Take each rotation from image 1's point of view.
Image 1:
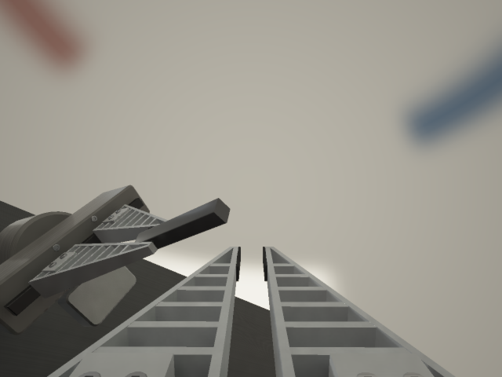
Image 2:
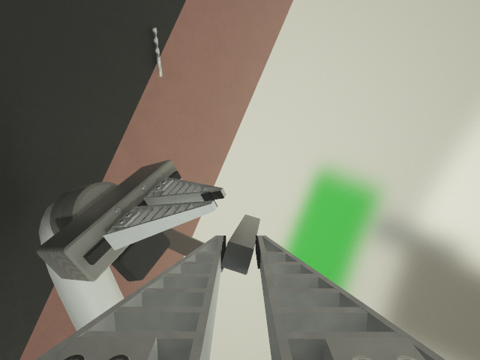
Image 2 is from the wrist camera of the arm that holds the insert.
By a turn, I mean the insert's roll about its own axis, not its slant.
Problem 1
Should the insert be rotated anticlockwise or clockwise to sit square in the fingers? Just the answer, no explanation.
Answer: Clockwise
